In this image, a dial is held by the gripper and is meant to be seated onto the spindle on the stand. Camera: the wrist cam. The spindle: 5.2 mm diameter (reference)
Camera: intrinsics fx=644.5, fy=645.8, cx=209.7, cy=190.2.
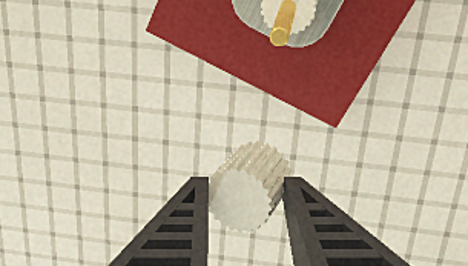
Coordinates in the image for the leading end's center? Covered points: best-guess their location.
[260, 171]
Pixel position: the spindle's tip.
[279, 37]
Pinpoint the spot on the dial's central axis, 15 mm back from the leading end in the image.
[240, 196]
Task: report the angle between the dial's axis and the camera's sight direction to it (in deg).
31°
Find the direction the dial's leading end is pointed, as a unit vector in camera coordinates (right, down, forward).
[0.38, -0.43, 0.82]
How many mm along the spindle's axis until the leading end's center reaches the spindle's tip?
Unclear when looking along the axis: about 6 to 24 mm. A look from the side would settle it.
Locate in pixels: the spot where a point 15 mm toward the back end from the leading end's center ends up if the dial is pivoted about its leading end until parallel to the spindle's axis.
[254, 197]
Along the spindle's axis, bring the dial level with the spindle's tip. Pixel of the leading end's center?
[266, 145]
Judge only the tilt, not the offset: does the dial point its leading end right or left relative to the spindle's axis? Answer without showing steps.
Right
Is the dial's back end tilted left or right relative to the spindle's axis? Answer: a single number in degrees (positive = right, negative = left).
-12
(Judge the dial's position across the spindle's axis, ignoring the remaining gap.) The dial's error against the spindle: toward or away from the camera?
Away
